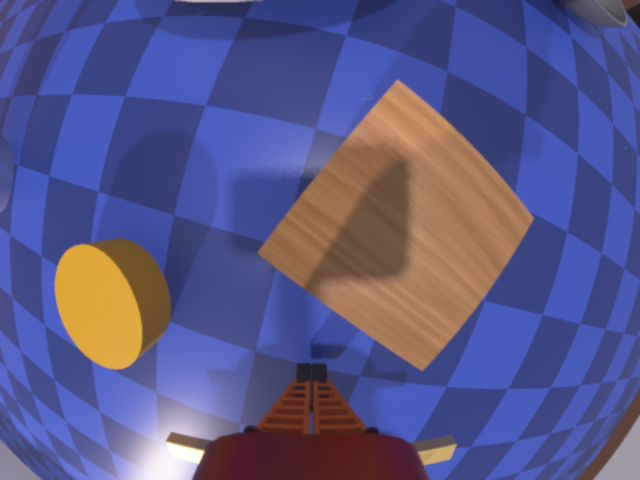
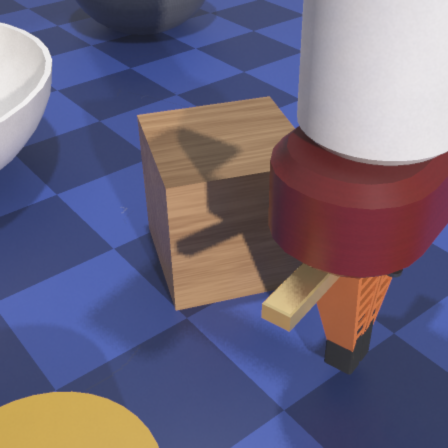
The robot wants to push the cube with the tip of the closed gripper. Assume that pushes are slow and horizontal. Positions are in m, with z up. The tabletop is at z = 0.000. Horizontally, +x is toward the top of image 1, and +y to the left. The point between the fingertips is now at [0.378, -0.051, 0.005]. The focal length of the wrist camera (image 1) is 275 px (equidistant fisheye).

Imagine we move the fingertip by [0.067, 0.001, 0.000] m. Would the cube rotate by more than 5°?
Yes.

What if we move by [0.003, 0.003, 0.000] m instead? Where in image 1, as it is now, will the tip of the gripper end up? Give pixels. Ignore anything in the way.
[305, 366]

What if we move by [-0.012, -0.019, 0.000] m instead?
[349, 389]
